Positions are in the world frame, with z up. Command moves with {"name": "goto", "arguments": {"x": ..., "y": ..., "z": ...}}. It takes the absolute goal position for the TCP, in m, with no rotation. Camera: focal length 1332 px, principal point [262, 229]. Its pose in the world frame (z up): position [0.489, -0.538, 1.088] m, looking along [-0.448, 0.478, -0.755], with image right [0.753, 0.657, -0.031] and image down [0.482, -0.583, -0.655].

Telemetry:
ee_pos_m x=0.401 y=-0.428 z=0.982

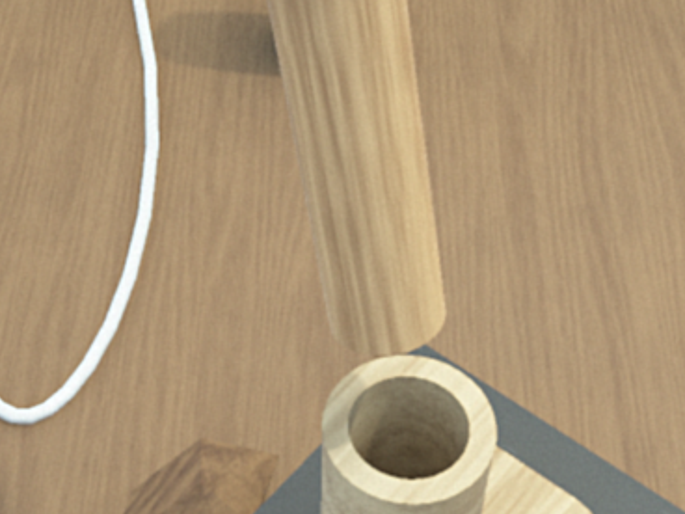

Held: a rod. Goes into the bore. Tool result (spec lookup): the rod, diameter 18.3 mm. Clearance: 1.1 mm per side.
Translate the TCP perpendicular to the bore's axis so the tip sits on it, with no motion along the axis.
{"name": "goto", "arguments": {"x": 0.407, "y": -0.429, "z": 0.982}}
